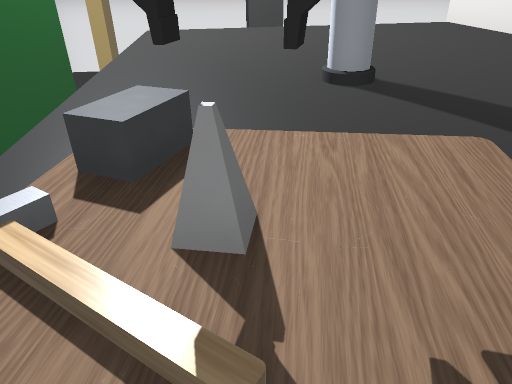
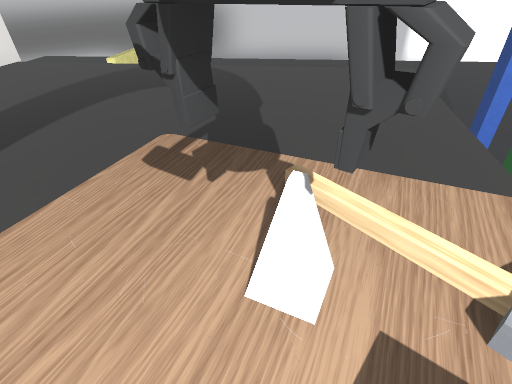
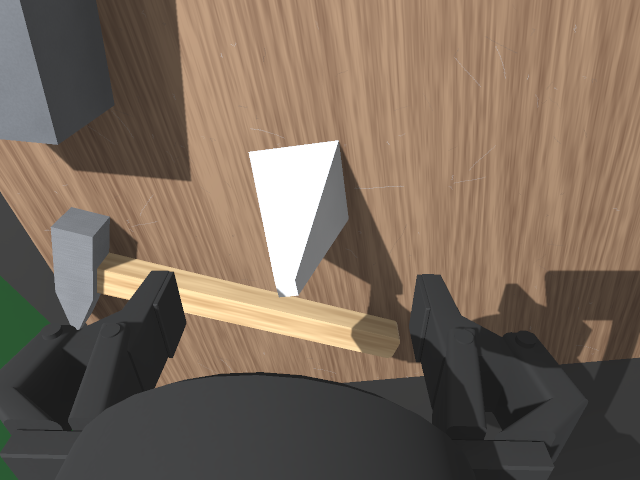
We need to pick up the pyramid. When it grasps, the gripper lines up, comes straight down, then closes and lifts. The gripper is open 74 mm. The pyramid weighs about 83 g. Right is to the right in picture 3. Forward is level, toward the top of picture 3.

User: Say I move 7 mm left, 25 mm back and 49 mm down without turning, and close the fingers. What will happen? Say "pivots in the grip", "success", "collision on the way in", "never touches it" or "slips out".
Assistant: success
